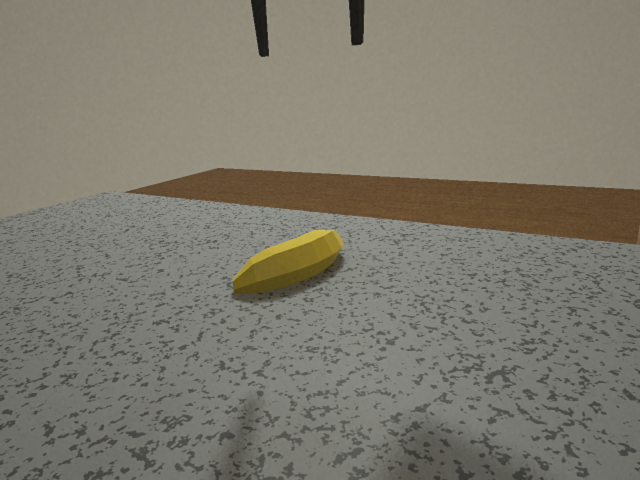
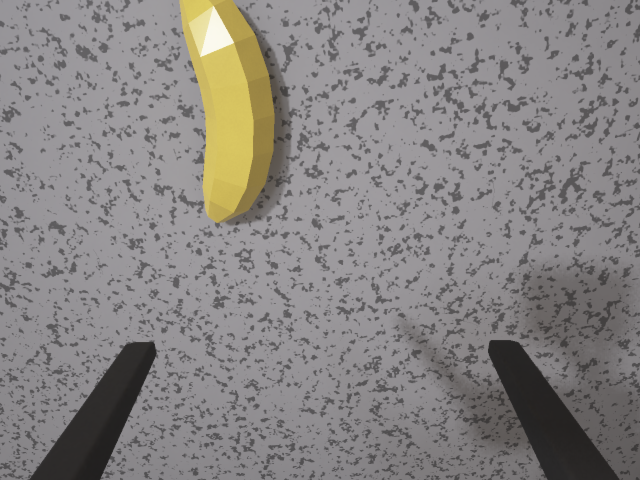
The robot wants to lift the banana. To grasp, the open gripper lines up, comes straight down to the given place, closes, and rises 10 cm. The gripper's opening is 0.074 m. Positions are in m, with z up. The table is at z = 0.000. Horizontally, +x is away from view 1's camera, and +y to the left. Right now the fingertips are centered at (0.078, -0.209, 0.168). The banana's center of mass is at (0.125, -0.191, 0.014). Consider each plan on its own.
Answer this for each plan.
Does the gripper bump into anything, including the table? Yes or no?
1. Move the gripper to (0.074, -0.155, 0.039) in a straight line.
No
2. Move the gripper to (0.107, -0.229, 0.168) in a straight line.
No
